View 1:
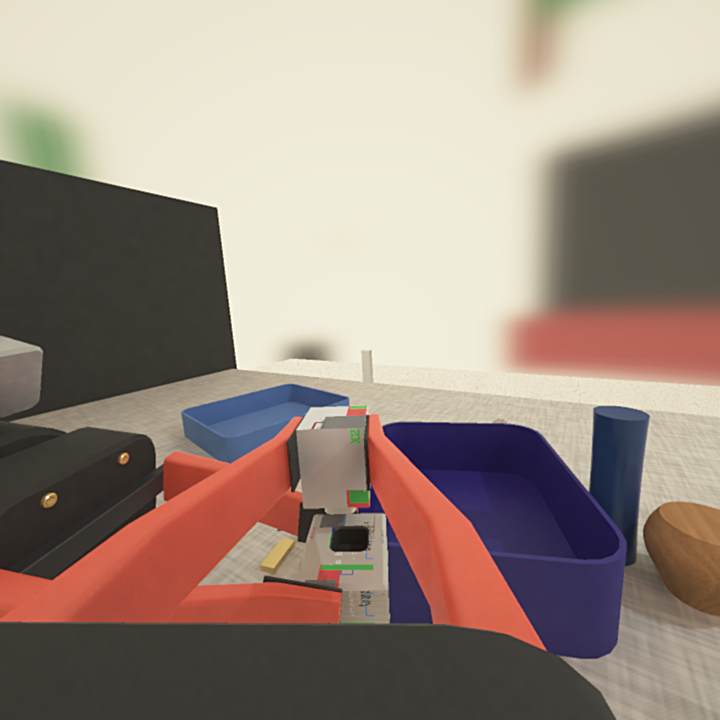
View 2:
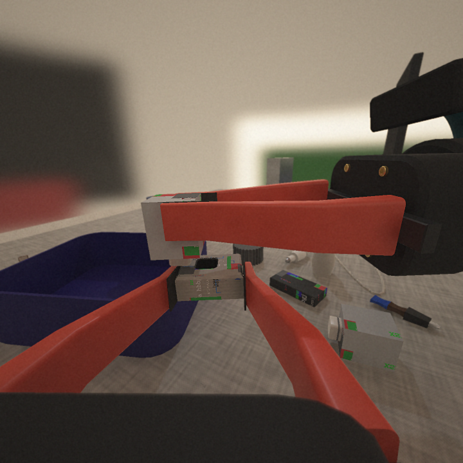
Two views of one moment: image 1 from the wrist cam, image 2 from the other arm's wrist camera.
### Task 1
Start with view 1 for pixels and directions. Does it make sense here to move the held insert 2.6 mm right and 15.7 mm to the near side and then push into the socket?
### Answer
Yes. It's already straight, so go ahead.

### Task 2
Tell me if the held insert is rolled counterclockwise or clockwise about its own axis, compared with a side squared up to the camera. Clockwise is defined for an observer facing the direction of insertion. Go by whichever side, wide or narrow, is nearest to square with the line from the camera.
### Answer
clockwise
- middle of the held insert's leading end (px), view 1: [341, 505]
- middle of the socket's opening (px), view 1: [349, 538]
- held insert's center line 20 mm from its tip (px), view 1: [338, 463]
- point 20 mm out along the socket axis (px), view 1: [346, 492]
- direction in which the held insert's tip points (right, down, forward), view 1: [0.06, 0.99, 0.16]
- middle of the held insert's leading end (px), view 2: [181, 261]
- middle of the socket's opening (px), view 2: [206, 263]
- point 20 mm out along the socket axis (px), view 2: [204, 235]
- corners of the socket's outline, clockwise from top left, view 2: [197, 259], [217, 258], [216, 267], [194, 268]
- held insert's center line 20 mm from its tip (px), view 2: [178, 231]
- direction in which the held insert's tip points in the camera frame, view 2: [0.04, 0.94, 0.33]
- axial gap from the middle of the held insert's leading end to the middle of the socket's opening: 4.7 mm
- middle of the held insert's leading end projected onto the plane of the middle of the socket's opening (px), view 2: [182, 267]
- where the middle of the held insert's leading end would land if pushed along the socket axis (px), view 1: [342, 514]

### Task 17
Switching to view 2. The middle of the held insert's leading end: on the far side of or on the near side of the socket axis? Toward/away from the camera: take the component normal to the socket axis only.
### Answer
near side

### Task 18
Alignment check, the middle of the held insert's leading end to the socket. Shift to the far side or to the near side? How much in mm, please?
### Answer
far side, 1.9 mm
